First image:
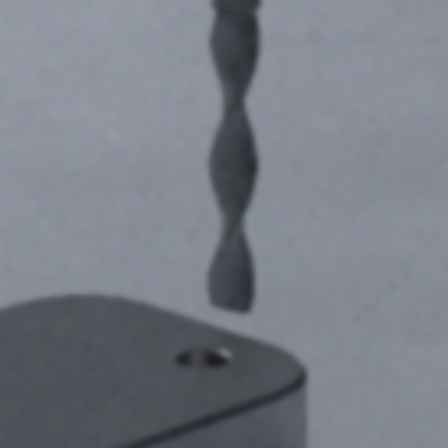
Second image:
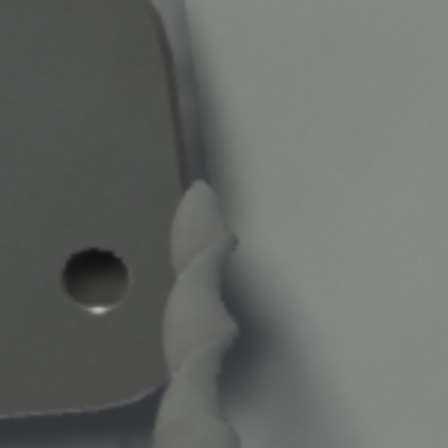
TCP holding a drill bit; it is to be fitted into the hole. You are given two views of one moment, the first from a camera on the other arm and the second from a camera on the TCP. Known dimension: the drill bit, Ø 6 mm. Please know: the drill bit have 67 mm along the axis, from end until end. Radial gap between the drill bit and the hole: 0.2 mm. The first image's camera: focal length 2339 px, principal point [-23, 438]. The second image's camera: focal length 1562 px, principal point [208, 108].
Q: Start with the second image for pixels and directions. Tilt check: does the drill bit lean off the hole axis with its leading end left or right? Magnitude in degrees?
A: Left, 1 degree
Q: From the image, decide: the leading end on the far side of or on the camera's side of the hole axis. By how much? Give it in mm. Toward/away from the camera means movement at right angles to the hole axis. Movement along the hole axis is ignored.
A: Camera's side, 9.8 mm
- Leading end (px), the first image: [230, 307]
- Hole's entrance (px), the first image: [204, 358]
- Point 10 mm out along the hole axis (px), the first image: [203, 278]
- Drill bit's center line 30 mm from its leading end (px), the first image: [234, 66]
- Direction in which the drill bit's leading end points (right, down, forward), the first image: [0.02, 0.93, 0.36]
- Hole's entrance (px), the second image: [95, 279]
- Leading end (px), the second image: [206, 209]
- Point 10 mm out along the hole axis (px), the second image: [83, 334]
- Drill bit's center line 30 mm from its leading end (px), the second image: [199, 393]
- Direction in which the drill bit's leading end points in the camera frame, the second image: [0.01, -0.38, 0.93]
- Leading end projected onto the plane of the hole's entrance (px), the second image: [206, 200]
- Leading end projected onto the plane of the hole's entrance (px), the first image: [230, 322]
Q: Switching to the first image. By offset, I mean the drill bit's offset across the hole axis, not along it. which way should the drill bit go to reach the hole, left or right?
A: left
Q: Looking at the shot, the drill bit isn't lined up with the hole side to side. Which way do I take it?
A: Left
